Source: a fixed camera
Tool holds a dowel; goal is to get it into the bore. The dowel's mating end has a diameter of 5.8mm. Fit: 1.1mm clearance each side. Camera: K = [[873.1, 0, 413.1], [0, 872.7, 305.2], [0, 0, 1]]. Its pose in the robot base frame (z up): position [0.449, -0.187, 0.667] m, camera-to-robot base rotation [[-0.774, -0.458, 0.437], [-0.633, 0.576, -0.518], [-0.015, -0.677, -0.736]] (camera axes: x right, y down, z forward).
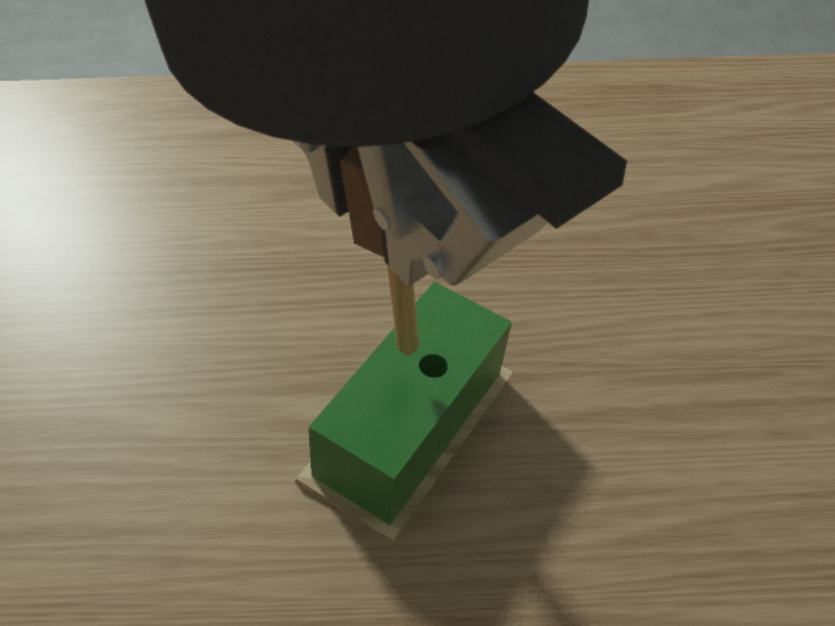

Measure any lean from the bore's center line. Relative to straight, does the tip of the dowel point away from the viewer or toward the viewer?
away
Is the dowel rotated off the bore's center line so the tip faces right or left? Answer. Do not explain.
right
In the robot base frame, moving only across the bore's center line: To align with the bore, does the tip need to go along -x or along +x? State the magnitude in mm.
-x, 4.9 mm
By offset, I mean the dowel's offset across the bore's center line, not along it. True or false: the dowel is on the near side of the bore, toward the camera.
True
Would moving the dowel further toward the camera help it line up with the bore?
No
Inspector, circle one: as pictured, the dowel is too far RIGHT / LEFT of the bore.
Left
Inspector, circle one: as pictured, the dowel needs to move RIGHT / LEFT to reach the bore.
Right
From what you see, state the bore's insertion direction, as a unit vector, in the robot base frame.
[0.09, 0.01, -1.00]
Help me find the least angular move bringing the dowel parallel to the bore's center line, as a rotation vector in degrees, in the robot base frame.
[7, -3, 1]
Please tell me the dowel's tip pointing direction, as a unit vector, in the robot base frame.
[0.04, -0.11, -0.99]
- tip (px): (408, 351)
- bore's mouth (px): (433, 365)
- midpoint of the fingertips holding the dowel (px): (395, 219)
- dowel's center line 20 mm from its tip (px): (403, 306)
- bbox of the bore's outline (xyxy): [418, 353, 447, 377]
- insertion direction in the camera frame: [-0.06, 0.64, 0.77]
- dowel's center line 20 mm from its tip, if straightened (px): (413, 303)
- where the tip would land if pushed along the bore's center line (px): (407, 367)
